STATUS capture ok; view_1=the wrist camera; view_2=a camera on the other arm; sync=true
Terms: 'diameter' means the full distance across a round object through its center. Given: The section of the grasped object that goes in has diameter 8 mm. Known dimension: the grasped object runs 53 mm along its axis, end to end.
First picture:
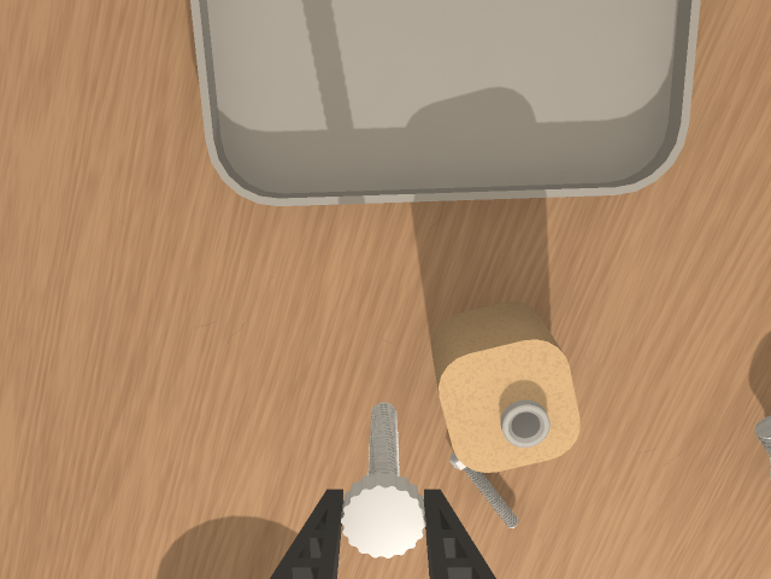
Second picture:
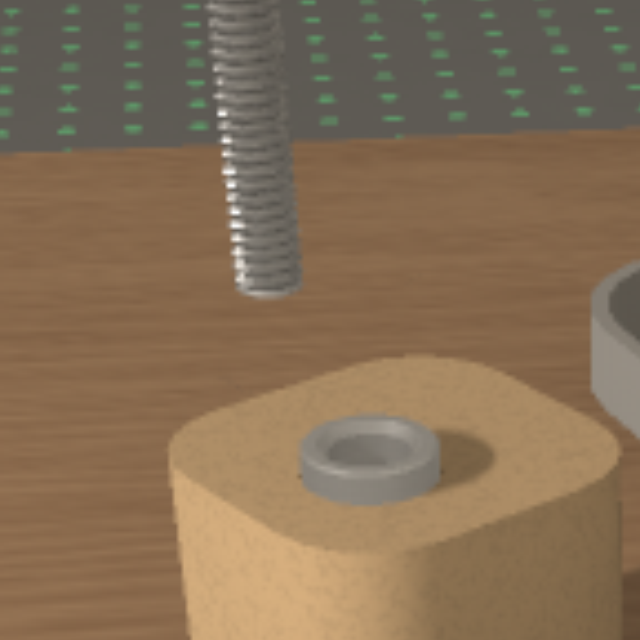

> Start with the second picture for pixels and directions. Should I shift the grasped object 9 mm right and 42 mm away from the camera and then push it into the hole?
No. That move goes the wrong way. Move the grasped object 9 mm right and 42 mm towards the camera. Then guide it straight in.
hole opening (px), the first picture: (526, 427)
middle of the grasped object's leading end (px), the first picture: (384, 413)
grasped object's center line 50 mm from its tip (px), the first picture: (383, 515)
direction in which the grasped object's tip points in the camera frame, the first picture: [0.00, -0.29, 0.96]
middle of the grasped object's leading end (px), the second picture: (269, 286)
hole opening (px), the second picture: (369, 442)
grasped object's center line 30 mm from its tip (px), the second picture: (244, 17)
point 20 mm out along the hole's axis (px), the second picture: (355, 253)
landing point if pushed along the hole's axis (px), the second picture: (269, 287)
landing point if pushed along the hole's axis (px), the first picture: (384, 413)
